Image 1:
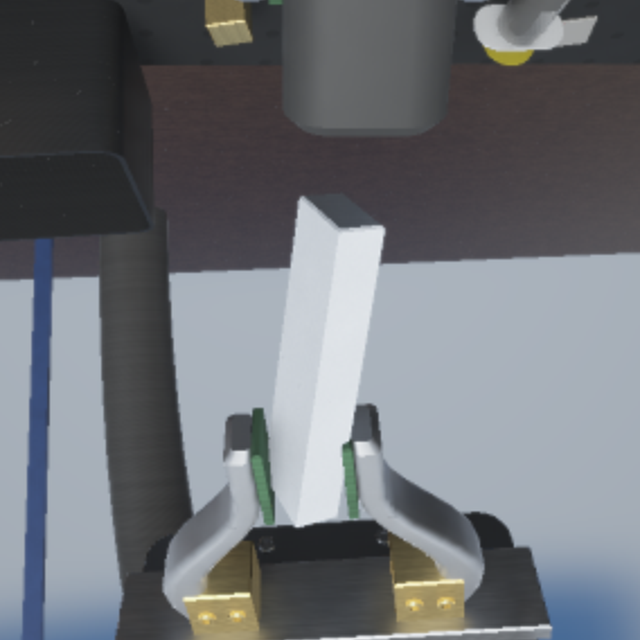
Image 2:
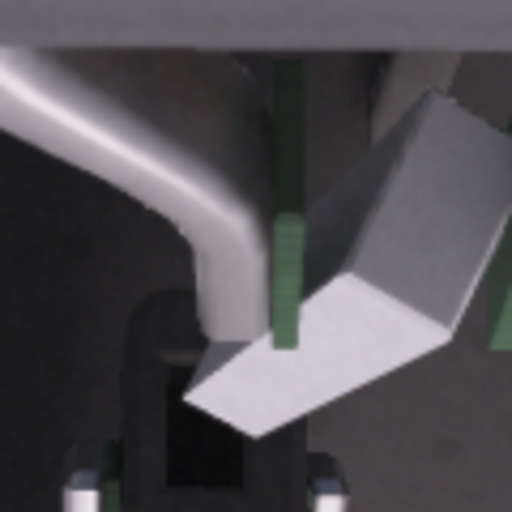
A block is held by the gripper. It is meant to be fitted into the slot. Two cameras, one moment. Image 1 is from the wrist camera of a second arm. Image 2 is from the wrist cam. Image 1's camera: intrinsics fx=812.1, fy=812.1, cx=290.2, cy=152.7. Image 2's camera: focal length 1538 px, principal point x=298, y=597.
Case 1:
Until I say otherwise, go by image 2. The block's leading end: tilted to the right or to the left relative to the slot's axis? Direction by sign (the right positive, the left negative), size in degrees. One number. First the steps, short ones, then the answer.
Leading end at x=249, y=357
50 mm back along its center line: x=363, y=271
If it were straight, that would be at x=303, y=203
The difference has a component of 61.2 px to the right
At about 10.78 px/mm, that's 61.2 / 10.78 = 5.7 mm
Its tail end leans asin(5.7 / 50) = 7° that way, so its leading end points to the left
=> -7
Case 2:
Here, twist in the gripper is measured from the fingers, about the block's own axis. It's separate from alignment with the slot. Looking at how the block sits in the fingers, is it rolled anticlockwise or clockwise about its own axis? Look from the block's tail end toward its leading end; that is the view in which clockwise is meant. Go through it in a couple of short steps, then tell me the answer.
Across its leading end, its midline runs from x=216, y=339 to x=281, y=374
Square in the fingers, that would run from x=213, y=355 to x=285, y=358
So it's rolled about 27° clockwise
=> clockwise
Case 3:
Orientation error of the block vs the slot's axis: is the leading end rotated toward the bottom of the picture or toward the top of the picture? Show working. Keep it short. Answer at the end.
Leading end at x=249, y=357
50 mm back along its center line: x=363, y=271
If it were straight, that would be at x=303, y=203
The difference has a component of 62.5 px toward the bottom of the picture
At about 10.47 px/mm, that's 62.5 / 10.47 = 6.0 mm
Its tail end leans asin(6.0 / 50) = 7° that way, so its leading end points toward the top of the picture
=> up
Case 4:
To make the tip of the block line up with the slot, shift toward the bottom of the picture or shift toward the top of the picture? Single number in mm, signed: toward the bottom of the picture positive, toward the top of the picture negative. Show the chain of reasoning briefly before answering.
Leading end at x=249, y=357, slot at x=205, y=423
Gap along the axis ≈ 28.3 mm
Pushed straight in, it lands at x=229, y=413
Its miss has a component of 10.7 px toward the top of the picture
Scale that way ≈ 6.9 px/mm
Offset = 10.7 / 6.9 = 1.6 mm
=> 1.6
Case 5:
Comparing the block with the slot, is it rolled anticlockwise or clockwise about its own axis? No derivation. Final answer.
clockwise
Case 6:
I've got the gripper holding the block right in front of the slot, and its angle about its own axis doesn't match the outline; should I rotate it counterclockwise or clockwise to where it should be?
Rotate it 25° counterclockwise.
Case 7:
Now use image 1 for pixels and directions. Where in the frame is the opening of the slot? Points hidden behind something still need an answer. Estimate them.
x=364, y=80
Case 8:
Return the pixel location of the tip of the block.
x=341, y=210
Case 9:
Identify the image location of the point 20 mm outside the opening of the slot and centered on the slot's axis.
x=360, y=176
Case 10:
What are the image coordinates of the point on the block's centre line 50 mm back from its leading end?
x=310, y=417
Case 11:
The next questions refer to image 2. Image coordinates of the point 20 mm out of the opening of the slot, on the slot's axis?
x=216, y=386
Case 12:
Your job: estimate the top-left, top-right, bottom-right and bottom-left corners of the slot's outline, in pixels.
x=168, y=360, x=244, y=363, x=243, y=486, x=166, y=484
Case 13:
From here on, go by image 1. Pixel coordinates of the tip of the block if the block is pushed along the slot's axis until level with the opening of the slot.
x=345, y=77
